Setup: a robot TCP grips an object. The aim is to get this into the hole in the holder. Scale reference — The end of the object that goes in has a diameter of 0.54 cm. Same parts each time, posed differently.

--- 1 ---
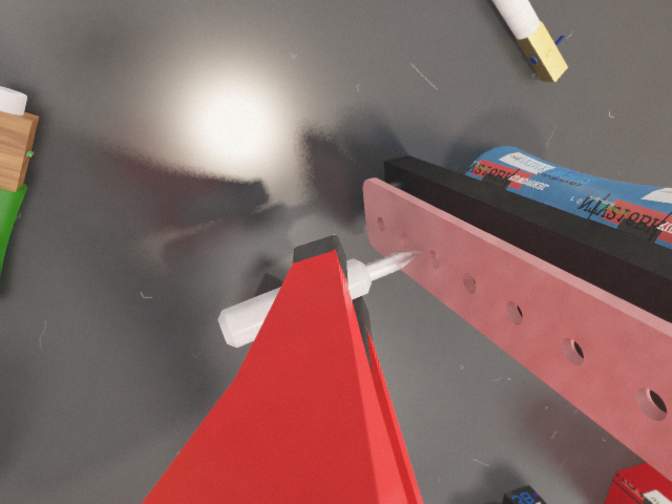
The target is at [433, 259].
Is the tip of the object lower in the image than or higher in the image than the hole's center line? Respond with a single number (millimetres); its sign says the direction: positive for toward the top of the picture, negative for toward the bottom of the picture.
3.5
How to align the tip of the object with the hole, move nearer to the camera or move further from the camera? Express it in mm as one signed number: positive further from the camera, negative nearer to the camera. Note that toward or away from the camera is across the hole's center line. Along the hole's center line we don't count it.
-5.9
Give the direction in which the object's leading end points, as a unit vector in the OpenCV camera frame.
[0.90, -0.35, 0.26]
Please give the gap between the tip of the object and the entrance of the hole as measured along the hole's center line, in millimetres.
0.2 mm

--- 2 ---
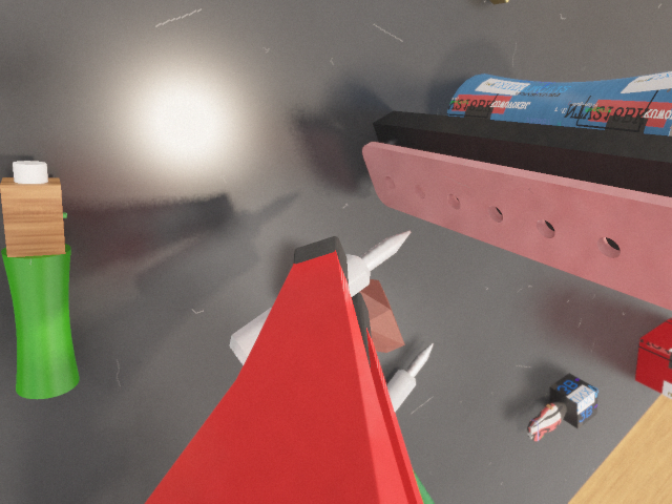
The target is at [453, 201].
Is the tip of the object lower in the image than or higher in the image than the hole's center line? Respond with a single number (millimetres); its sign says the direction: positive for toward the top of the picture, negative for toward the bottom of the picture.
0.1
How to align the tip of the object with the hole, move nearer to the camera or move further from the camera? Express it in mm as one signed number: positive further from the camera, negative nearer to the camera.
-0.1
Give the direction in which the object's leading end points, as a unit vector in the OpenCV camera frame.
[0.78, -0.54, 0.30]
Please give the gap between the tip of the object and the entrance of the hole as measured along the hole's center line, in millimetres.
18.6 mm

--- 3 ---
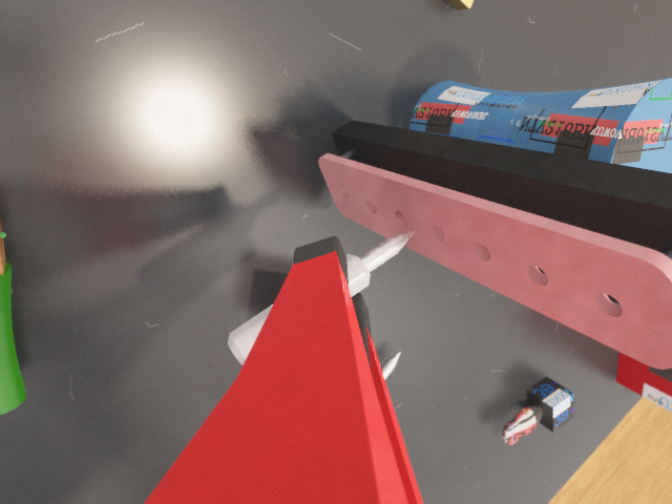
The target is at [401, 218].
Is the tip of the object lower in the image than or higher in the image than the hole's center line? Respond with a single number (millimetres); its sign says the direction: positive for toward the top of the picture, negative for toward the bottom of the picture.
-5.4
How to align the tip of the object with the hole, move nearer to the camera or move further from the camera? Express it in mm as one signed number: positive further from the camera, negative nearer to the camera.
6.1
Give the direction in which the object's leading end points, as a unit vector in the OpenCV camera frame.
[0.82, -0.54, 0.20]
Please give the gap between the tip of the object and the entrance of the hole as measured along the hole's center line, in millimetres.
1.8 mm

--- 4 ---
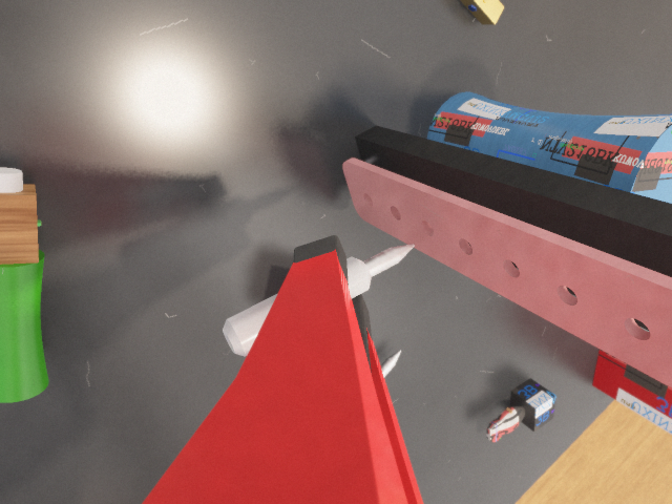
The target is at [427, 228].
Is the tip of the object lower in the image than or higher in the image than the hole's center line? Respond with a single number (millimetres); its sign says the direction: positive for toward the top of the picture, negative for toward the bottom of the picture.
-2.1
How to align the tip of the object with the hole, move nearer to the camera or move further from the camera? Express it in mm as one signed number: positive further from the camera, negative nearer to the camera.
4.8
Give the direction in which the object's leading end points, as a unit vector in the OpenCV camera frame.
[0.84, -0.41, 0.37]
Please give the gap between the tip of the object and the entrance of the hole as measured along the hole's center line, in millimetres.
9.7 mm

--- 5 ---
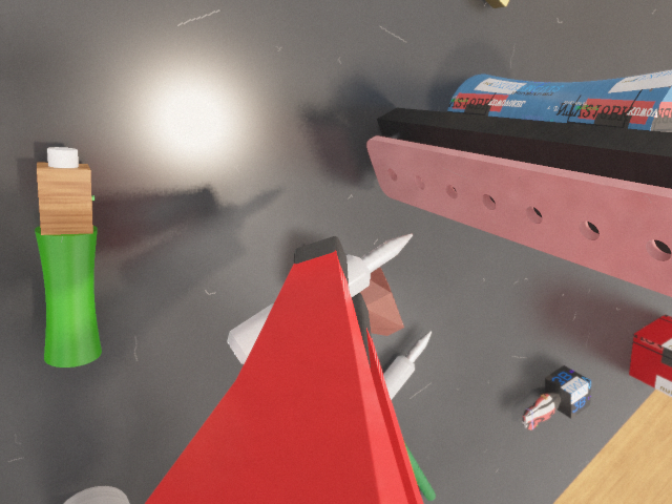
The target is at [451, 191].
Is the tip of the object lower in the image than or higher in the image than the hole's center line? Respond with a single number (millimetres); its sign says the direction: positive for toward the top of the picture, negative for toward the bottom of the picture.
-4.6
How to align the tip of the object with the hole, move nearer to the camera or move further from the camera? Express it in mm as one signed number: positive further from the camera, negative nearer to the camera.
10.2
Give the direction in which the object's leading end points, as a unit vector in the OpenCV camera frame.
[0.81, -0.52, 0.29]
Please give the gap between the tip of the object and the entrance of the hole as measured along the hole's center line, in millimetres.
26.2 mm

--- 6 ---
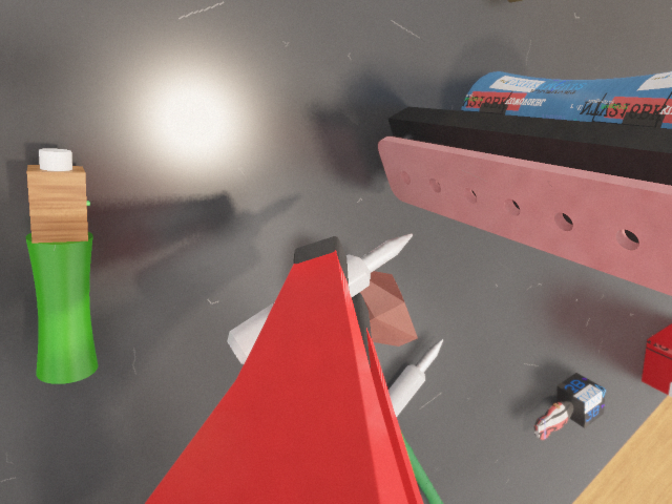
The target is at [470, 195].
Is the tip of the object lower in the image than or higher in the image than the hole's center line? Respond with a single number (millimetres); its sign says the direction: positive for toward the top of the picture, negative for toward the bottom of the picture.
0.0
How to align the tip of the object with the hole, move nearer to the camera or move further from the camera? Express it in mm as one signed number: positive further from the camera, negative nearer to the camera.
0.0
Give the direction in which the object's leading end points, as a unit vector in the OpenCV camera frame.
[0.81, -0.52, 0.29]
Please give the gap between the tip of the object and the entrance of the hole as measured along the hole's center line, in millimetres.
24.8 mm
